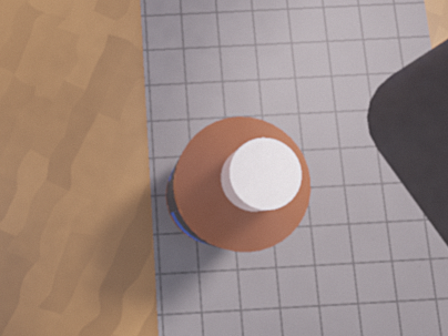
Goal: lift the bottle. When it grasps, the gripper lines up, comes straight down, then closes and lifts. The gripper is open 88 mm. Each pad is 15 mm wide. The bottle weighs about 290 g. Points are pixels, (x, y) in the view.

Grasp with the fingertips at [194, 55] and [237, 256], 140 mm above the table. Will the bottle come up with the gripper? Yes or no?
No
